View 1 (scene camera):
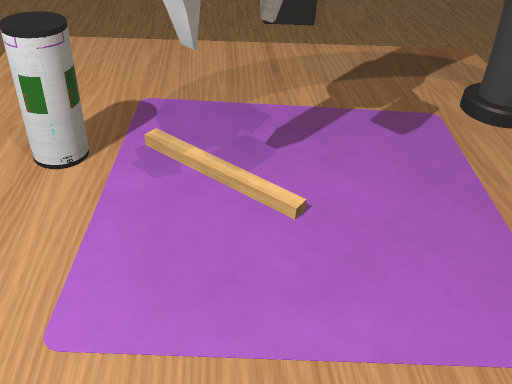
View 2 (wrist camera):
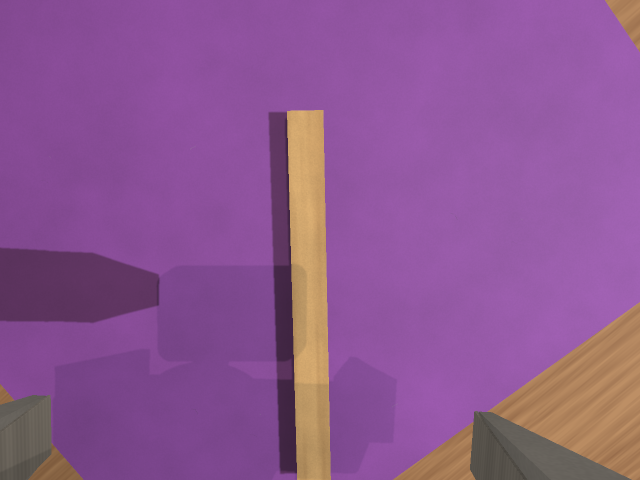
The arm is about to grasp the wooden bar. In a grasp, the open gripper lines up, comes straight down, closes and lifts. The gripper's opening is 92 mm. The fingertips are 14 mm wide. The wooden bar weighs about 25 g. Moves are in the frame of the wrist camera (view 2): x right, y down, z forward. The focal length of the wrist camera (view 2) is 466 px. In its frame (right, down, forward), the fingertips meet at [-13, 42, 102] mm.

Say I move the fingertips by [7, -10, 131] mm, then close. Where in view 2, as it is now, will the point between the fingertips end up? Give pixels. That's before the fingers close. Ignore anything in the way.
[309, 305]

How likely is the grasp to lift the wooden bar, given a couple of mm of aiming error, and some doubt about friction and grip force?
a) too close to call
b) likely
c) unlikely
b
